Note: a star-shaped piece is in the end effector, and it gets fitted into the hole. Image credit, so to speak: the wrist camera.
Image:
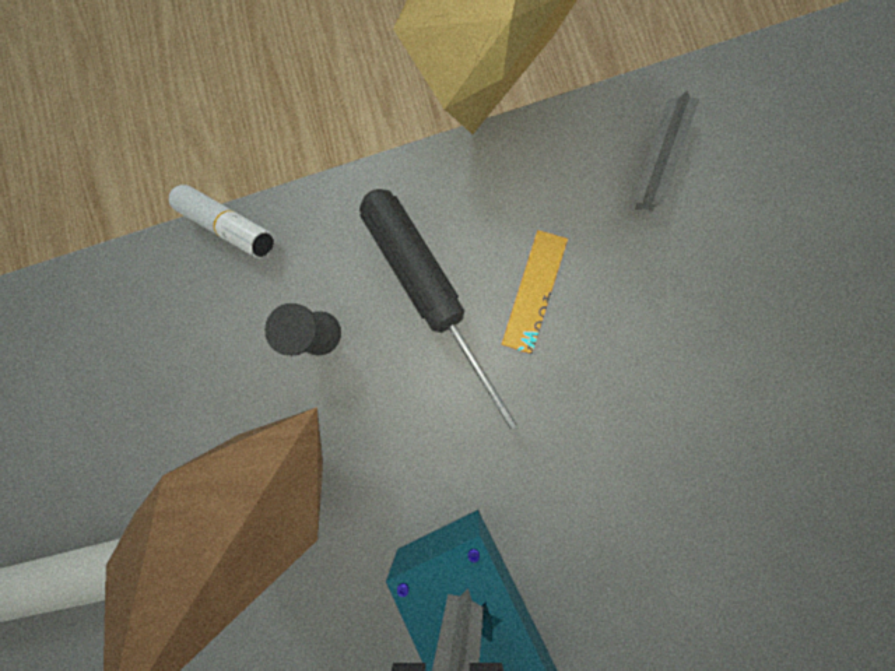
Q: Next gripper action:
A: Tilt the star-shaped piece's tail end 6.3° right and 3.4° closer to the camera, pivoting on its tip. Turn it 4.1° counterclockwise, as seen from its tail end. Shift the star-shaped piece 0.006 m right and 0.018 m farther from the camera. Then slide it straight in.

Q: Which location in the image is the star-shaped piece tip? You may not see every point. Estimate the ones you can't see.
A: (464,604)

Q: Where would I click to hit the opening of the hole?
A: (482,623)

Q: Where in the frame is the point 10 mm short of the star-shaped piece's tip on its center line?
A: (460,631)

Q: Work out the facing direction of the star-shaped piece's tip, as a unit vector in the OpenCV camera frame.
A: [0.18, 0.00, 0.98]

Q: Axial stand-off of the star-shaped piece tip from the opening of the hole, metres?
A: 0.014 m

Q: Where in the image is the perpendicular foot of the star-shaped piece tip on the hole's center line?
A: (484,660)

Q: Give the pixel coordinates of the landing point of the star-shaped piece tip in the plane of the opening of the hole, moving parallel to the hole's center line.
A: (465,574)

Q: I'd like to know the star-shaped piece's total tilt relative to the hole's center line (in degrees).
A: 7.1
